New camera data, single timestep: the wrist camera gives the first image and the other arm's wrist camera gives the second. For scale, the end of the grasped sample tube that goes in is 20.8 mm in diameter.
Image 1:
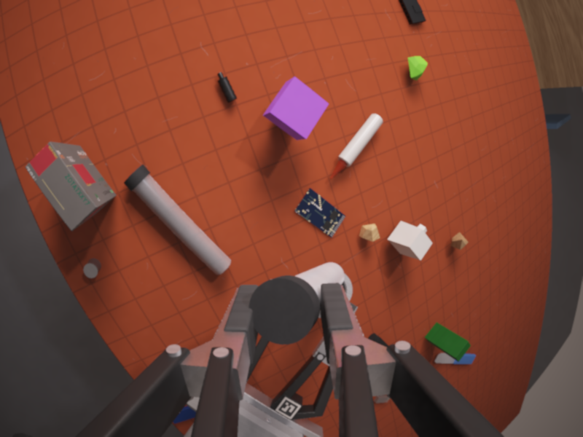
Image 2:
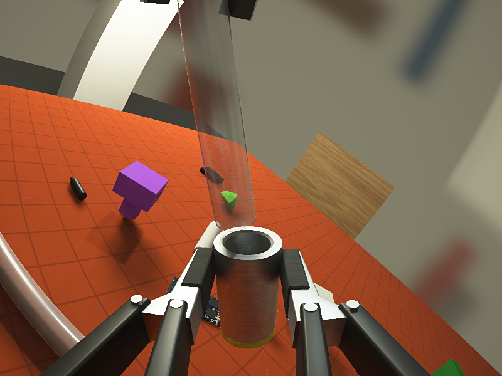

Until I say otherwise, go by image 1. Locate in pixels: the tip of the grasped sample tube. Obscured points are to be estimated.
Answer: (330, 276)

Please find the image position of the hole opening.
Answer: (330, 290)

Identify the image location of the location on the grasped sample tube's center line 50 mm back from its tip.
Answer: (319, 284)

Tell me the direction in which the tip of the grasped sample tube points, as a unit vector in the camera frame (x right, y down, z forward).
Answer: [0.26, 0.08, 0.96]

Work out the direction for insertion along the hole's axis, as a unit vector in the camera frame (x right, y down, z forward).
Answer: [0.09, 0.13, 0.99]

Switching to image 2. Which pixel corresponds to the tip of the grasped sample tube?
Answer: (235, 221)

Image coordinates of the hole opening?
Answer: (247, 241)

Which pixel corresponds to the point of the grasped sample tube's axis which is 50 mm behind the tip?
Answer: (219, 125)

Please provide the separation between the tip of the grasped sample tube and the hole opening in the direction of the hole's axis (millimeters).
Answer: 6.5 mm

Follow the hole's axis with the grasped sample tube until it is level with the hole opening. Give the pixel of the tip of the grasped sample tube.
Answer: (236, 232)

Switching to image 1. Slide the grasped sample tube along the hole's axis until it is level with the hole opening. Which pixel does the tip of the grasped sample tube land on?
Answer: (330, 275)

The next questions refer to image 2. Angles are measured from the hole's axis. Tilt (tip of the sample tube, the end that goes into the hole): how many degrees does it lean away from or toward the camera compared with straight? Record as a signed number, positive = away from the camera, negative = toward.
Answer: 8°

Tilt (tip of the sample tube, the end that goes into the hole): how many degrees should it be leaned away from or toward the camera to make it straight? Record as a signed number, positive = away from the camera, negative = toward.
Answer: -8°

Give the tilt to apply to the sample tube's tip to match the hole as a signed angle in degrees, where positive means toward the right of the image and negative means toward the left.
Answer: -7°

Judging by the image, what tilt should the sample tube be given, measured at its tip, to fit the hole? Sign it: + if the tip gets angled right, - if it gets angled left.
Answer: -7°

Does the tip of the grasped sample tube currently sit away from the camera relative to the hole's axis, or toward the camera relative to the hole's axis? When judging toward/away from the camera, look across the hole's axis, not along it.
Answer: away

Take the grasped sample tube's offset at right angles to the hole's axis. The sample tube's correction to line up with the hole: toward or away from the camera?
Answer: Toward

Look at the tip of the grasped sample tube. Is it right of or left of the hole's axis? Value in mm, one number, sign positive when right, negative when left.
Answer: -6.0

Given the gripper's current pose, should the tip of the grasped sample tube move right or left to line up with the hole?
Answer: right
